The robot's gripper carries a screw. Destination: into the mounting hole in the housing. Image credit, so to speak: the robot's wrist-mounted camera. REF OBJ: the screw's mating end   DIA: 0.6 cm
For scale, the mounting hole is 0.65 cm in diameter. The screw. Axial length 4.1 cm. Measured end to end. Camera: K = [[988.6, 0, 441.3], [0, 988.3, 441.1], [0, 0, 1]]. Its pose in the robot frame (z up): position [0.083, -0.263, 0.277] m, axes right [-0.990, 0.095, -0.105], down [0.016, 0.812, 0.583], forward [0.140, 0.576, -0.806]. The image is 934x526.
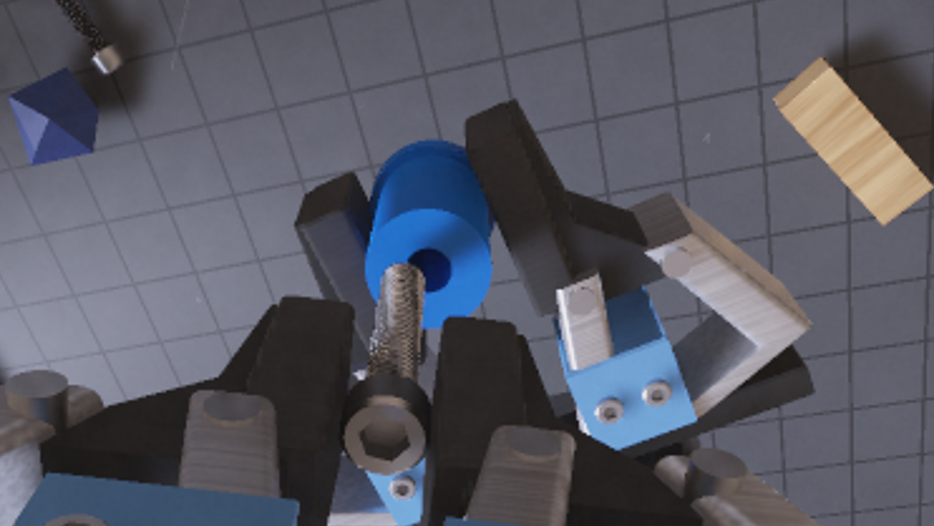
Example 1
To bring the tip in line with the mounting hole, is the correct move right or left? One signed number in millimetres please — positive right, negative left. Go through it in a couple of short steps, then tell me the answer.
Tip at (403, 281), mounting hole at (428, 270)
Gap along the axis ≈ 2.4 mm
Pushed straight in, it lands at (404, 274)
Its miss has a component of 23.6 px left
Scale that way ≈ 7.28 px/mm
Offset = 23.6 / 7.28 = 3.2 mm
=> 3.2
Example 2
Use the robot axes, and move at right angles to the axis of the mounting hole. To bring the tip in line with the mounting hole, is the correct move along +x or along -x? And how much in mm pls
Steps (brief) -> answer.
Move right ≈ 3.2 mm, along [-0.98, 0.21, -0.08]
Move farther from the camera ≈ -1.0 mm, along [0.20, 0.98, 0.09]
x: 3.2 × -0.98 + -1.0 × 0.2 = -3.3 mm
=> 3.3 mm -x
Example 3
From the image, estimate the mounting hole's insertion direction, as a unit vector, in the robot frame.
[0.09, 0.07, -0.99]
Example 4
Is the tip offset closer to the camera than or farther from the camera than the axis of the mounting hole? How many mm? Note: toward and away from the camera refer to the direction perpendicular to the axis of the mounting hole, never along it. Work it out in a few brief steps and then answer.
Tip at (403, 281), mounting hole at (428, 270)
Gap along the axis ≈ 2.4 mm
Pushed straight in, it lands at (404, 274)
Its miss has a component of 6.7 px farther from the camera
Scale that way ≈ 6.84 px/mm
Offset = 6.7 / 6.84 = 1.0 mm
=> 1.0 mm farther
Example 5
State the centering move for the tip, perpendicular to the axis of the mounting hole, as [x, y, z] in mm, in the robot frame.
[-3.4, -0.3, -0.3]
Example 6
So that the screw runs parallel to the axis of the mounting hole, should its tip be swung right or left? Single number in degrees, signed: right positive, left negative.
0
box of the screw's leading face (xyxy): [382, 261, 424, 300]
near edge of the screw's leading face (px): (405, 261)
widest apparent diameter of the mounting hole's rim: 47 px
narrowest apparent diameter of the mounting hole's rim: 44 px
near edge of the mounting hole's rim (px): (430, 248)
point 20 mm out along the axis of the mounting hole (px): (423, 332)
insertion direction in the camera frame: [0.02, -0.52, 0.85]
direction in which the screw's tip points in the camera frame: [0.01, -0.52, 0.85]
